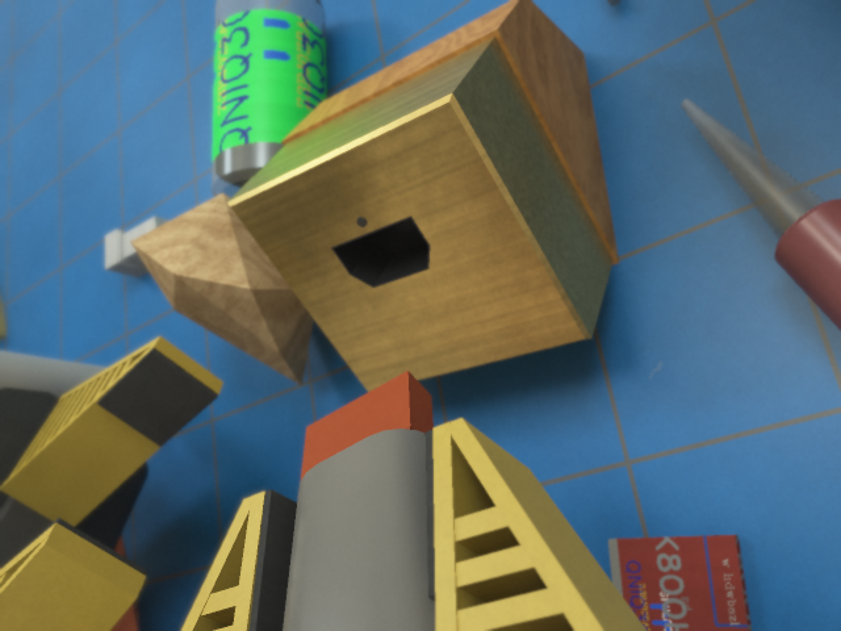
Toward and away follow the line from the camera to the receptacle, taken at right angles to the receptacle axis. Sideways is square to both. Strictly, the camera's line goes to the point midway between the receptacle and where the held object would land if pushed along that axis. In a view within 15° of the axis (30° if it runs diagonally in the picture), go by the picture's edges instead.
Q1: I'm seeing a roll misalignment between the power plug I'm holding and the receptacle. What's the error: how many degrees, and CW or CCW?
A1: 2.1° CCW
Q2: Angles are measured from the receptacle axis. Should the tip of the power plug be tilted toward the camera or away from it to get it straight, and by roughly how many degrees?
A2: Toward the camera, 13.3°
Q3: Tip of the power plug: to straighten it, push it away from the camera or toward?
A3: Toward
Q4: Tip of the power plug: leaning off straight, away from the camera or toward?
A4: Away
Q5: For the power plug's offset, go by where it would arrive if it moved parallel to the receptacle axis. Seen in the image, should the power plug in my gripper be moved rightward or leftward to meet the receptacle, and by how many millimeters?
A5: Leftward, 12.5 mm
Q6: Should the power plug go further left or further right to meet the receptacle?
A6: left
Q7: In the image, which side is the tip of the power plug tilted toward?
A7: Left
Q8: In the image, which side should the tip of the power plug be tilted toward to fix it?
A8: Right
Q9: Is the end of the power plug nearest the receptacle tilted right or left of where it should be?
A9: left
